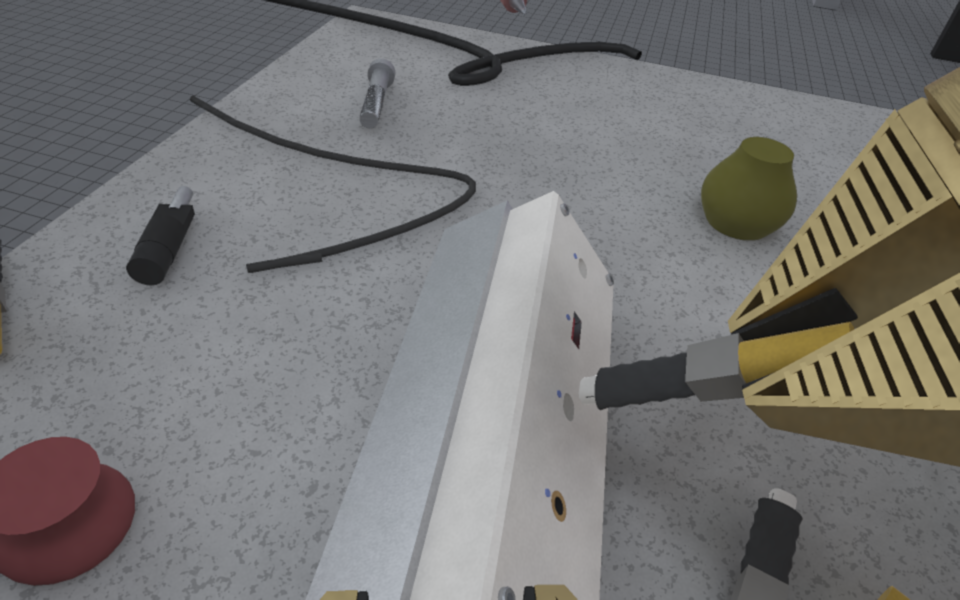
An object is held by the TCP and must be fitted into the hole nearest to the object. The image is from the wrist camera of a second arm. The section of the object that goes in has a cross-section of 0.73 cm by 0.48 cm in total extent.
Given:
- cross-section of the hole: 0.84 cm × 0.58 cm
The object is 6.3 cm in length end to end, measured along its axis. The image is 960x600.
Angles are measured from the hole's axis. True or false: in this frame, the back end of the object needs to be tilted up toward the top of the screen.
True
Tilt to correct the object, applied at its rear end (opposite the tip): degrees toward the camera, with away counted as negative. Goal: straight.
-6.5°
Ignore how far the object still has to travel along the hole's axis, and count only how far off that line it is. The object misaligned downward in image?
No
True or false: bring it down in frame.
True
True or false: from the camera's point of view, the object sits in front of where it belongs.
True
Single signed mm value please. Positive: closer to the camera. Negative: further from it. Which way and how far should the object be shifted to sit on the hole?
-5.9
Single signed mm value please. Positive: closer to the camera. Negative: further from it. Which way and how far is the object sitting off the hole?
5.9
